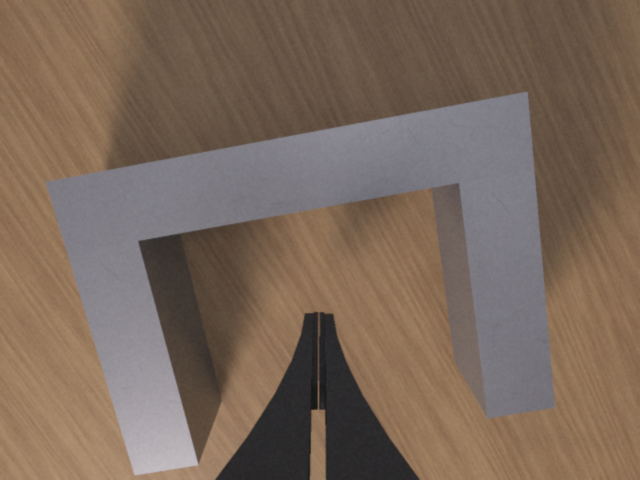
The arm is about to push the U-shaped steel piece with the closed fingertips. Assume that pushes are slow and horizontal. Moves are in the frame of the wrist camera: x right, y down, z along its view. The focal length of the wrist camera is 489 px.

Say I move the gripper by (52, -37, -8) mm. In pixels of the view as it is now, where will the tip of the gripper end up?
(498, 199)

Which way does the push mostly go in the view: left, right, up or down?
right

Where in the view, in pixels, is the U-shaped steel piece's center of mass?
(307, 246)

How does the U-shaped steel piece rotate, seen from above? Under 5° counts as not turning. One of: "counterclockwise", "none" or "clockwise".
counterclockwise

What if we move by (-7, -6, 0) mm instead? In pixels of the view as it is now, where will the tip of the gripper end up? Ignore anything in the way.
(297, 304)

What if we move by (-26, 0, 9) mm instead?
(238, 317)

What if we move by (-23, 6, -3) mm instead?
(243, 342)
